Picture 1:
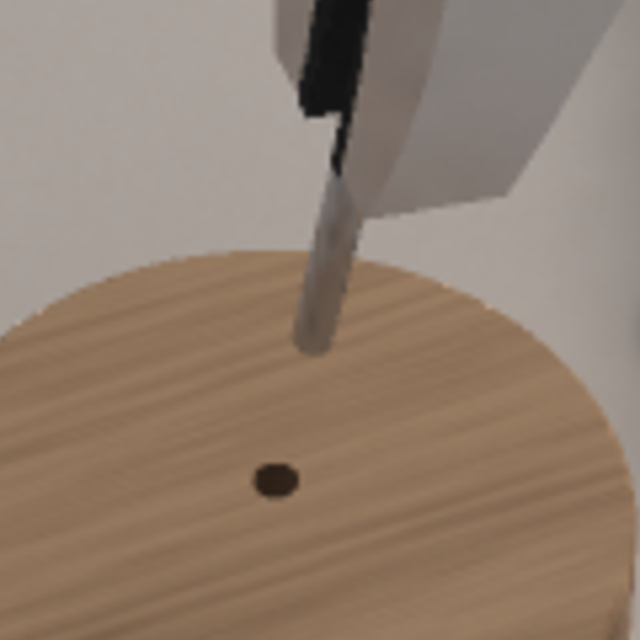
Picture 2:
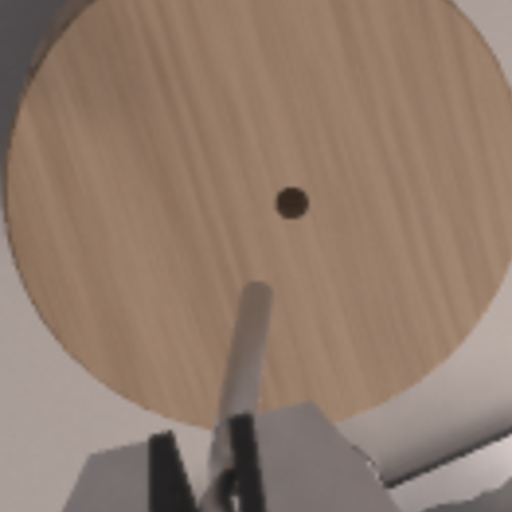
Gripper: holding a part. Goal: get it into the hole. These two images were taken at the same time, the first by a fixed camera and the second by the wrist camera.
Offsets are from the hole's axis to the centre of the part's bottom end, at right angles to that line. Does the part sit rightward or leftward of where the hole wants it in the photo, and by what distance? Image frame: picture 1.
Rightward, 3 mm
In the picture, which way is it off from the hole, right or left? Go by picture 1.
right
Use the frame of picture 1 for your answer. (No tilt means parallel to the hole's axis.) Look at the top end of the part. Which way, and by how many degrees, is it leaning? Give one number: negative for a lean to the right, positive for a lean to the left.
-8°
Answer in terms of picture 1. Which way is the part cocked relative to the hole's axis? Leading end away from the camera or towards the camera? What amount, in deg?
9° away
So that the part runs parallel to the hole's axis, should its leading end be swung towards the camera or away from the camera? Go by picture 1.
towards
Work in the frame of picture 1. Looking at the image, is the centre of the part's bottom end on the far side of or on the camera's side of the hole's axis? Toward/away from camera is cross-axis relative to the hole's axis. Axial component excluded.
camera's side
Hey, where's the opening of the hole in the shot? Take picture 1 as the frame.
(275, 480)
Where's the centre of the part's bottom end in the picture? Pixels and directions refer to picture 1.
(311, 340)
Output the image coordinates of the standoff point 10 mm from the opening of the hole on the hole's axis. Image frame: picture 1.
(274, 392)
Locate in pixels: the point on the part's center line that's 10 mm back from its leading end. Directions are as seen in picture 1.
(330, 262)
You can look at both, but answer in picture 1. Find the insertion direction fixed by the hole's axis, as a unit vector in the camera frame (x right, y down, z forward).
[0.04, 0.69, 0.73]
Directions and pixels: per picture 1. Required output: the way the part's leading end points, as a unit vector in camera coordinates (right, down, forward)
[-0.08, 0.56, 0.83]
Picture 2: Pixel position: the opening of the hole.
(292, 203)
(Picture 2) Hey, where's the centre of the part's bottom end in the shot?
(257, 294)
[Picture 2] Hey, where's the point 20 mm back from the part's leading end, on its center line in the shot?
(237, 411)
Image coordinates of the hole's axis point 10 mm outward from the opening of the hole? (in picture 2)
(304, 232)
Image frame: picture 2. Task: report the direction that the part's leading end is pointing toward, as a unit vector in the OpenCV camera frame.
[0.17, -0.34, 0.92]
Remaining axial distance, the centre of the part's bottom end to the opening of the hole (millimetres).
21 mm
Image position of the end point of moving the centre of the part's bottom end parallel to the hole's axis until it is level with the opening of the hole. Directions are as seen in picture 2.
(238, 223)
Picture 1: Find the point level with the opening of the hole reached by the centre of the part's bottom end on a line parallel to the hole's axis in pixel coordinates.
(312, 534)
